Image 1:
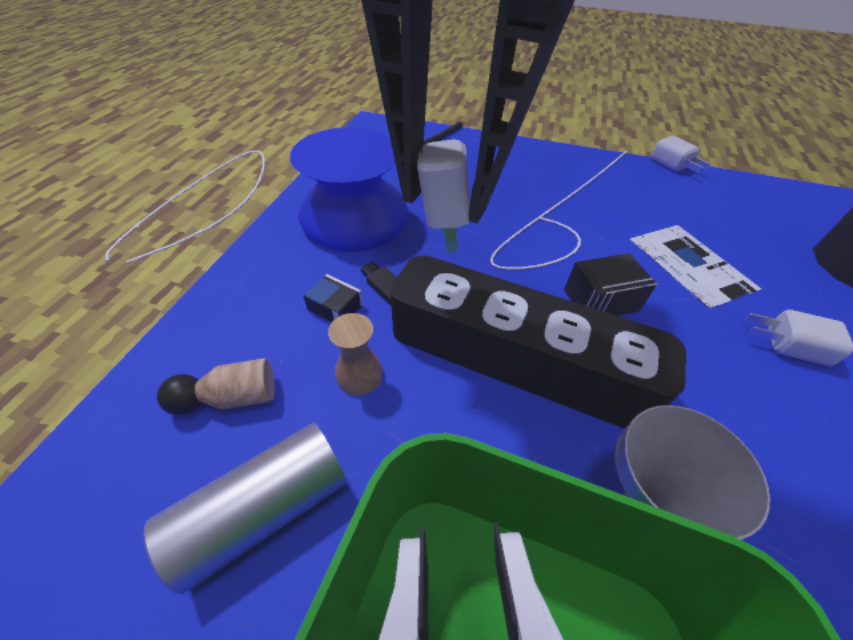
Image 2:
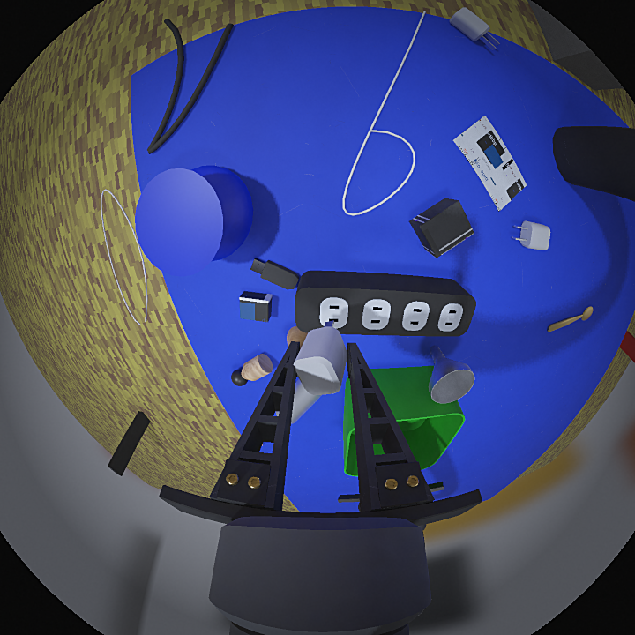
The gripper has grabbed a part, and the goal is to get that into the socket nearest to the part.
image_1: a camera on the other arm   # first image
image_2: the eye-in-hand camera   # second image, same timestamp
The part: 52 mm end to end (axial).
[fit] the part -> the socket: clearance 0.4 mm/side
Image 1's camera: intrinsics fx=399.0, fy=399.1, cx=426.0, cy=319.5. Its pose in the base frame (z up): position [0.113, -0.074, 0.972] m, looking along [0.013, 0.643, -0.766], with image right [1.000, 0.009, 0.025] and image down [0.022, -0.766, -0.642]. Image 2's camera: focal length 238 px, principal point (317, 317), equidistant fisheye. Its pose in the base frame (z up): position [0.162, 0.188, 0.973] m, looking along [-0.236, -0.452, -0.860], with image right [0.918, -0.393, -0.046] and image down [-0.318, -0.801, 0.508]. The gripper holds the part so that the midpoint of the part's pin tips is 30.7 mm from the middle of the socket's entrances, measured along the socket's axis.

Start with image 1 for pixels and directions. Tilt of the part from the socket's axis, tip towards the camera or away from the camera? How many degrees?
3.4° towards
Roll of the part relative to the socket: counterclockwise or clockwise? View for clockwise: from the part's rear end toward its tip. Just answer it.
Counterclockwise
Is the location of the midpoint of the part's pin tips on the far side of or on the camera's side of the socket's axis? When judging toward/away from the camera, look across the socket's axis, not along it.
Far side
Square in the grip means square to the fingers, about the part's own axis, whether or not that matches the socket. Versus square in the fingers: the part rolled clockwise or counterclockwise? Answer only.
Counterclockwise
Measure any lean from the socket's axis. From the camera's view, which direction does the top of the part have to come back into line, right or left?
Right
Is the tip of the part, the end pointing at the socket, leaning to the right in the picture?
Yes
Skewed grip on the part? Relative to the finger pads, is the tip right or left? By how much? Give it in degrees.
11.9° right
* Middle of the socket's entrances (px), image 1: (447, 290)
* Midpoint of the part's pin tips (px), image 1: (452, 245)
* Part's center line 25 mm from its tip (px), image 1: (447, 204)
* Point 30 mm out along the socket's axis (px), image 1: (451, 251)
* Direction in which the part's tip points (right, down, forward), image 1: [0.14, 0.69, 0.71]
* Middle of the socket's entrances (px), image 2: (334, 313)
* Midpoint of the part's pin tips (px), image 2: (333, 329)
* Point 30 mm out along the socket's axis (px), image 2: (334, 334)
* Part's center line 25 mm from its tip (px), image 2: (326, 350)
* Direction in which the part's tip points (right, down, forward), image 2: [0.23, -0.49, 0.84]
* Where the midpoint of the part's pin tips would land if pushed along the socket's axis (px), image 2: (332, 308)
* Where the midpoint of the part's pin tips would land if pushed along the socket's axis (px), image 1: (448, 284)
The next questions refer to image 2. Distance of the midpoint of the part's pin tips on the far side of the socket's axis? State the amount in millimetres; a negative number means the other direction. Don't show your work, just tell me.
-5
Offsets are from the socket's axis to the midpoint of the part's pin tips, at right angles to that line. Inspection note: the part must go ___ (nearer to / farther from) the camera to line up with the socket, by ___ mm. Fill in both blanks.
Farther from, 5 mm
